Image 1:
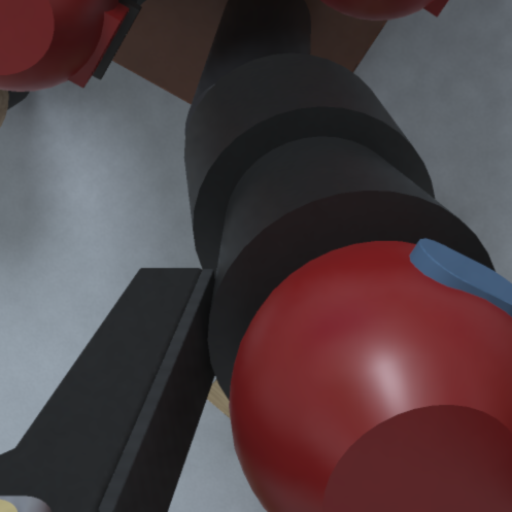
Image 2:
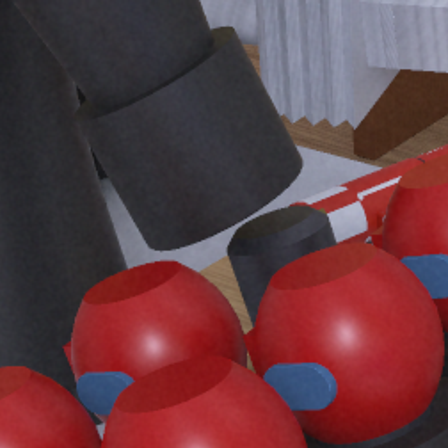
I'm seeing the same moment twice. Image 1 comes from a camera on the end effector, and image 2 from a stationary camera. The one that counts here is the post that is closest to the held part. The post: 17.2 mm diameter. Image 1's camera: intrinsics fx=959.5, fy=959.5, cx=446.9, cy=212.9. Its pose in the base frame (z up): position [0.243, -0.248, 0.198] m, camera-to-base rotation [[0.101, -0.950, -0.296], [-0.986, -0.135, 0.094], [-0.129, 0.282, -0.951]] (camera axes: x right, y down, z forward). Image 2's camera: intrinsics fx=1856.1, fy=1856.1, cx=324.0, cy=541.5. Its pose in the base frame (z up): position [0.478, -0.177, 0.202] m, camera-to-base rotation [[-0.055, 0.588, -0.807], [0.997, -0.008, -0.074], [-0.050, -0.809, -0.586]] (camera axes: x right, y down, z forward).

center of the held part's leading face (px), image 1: (290, 153)
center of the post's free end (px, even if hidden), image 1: (246, 140)
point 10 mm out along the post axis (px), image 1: (240, 169)
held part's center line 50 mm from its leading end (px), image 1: (366, 343)
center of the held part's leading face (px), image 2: (225, 203)
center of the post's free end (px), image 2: (273, 221)
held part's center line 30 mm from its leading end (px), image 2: (131, 33)
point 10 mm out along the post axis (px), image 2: (253, 162)
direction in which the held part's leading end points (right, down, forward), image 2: [0.45, 0.78, 0.42]
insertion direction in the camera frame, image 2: [0.30, 0.85, 0.42]
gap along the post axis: 5.1 mm
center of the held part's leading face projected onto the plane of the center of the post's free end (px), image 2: (235, 233)
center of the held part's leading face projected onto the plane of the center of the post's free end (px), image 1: (291, 139)
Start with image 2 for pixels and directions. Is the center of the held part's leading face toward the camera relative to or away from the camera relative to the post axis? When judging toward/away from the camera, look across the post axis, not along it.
away
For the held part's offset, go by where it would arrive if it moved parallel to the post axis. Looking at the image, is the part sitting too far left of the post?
Yes
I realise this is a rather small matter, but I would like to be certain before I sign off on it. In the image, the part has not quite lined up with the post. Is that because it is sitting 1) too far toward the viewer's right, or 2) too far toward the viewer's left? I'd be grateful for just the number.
2
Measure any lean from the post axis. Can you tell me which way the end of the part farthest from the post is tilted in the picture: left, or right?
Left
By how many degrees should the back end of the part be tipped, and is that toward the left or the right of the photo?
10°, toward the right.
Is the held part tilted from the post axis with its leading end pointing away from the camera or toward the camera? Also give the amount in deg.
away, 1°
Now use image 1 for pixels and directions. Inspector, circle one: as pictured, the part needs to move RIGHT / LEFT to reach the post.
Left
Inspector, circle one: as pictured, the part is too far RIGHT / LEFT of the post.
Right
